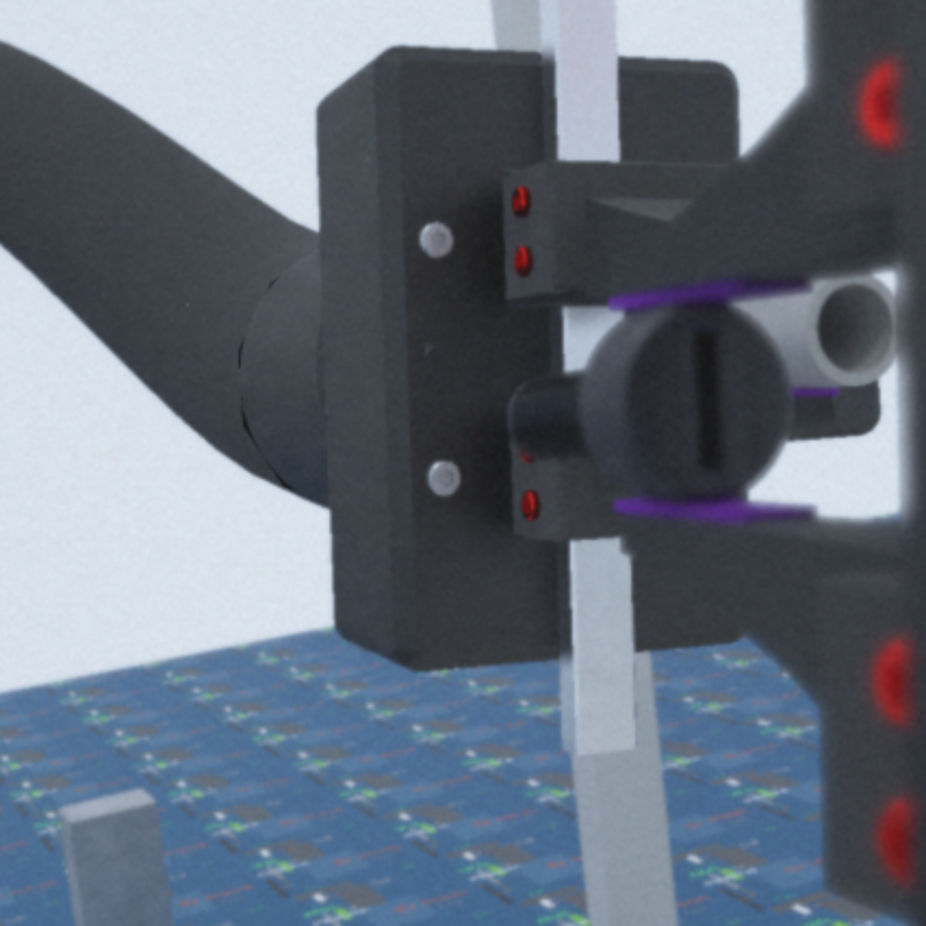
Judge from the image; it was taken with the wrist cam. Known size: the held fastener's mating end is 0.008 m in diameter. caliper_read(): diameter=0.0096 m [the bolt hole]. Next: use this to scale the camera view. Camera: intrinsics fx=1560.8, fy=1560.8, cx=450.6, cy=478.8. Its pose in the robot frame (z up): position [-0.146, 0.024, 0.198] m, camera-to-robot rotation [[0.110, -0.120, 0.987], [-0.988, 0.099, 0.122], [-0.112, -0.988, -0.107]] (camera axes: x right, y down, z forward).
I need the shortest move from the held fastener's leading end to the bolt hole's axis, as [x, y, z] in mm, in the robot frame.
[18.2, -36.4, 4.5]
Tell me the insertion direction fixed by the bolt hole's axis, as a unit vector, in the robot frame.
[0.90, 0.44, -0.03]
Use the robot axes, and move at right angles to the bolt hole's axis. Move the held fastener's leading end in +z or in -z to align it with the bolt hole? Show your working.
Move down in the image ≈ -6.7 mm, along [-0.05, 0.03, -1.00]
Move away from the camera ≈ 40.4 mm, along [0.44, -0.90, -0.06]
z: -6.7 × -1.0 + 40.4 × -0.06 = 4.3 mm
Answer: +z
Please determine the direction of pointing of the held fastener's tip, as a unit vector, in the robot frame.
[0.90, 0.44, -0.07]
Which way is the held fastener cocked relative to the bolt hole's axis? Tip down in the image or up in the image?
Down
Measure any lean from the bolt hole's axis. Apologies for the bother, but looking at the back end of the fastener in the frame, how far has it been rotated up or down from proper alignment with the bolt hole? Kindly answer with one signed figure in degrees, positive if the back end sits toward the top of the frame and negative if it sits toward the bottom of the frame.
+2°
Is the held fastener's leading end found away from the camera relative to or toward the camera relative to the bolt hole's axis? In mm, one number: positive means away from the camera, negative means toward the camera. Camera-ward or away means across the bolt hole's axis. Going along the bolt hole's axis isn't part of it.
-40.4
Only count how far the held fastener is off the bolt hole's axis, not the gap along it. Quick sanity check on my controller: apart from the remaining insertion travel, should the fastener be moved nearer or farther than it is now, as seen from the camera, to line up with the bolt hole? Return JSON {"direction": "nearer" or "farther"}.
{"direction": "farther"}
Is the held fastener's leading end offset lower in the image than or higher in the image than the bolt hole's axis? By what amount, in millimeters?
6.7 mm lower
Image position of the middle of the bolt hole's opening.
[855, 328]
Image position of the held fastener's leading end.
[545, 419]
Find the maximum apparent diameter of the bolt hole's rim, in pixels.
90
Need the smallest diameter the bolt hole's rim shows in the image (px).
76
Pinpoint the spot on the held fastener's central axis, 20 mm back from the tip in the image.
[640, 408]
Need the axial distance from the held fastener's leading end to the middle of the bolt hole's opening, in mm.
9.3
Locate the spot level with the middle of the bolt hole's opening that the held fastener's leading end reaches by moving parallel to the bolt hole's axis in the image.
[508, 419]
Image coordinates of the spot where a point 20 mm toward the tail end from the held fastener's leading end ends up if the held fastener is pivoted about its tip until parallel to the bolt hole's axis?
[643, 417]
